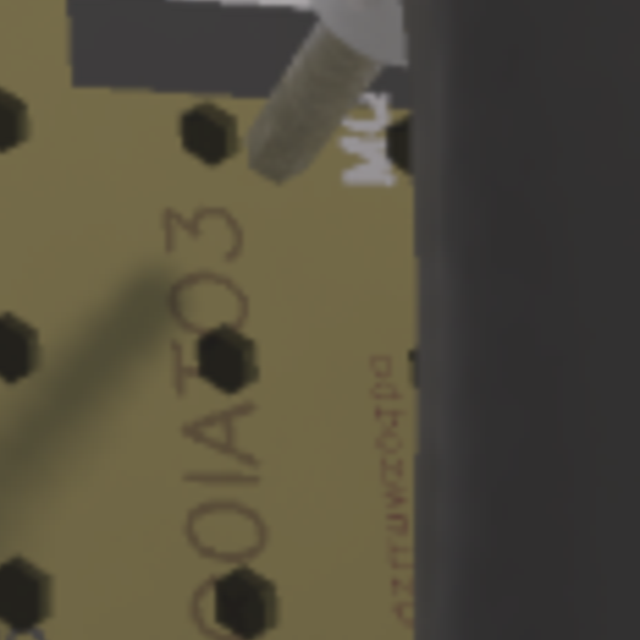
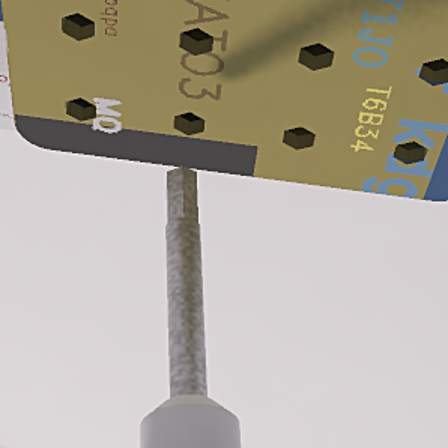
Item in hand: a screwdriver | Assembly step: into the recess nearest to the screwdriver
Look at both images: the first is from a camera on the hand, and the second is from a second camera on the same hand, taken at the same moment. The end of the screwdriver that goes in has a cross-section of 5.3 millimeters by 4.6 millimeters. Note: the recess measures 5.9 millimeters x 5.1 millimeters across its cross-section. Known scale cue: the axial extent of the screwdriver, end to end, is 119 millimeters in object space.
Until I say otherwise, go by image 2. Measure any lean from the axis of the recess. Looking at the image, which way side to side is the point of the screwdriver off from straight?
Left
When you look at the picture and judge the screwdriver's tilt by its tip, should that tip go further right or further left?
The tip should go further right.
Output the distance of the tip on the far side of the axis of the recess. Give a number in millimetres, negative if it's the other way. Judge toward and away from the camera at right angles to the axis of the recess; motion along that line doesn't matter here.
-6.2
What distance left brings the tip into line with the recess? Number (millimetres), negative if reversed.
0.2
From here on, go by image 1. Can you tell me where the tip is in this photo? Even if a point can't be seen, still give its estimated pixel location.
(275, 153)
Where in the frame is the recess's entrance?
(209, 133)
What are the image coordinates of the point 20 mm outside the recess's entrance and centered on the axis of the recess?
(295, 60)
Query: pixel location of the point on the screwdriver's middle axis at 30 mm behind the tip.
(358, 32)
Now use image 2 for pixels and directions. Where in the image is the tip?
(181, 175)
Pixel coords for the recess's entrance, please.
(189, 124)
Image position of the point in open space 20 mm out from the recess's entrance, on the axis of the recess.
(171, 221)
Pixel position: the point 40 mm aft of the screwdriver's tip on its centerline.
(188, 402)
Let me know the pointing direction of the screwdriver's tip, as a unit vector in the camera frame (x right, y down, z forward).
[0.00, -0.89, 0.46]
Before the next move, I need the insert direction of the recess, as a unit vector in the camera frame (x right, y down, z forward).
[0.17, -0.88, 0.45]
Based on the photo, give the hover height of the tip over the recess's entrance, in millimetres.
15.6 mm
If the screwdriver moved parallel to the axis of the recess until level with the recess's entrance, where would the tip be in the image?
(194, 99)
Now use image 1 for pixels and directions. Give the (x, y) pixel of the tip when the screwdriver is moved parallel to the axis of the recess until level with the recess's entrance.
(208, 205)
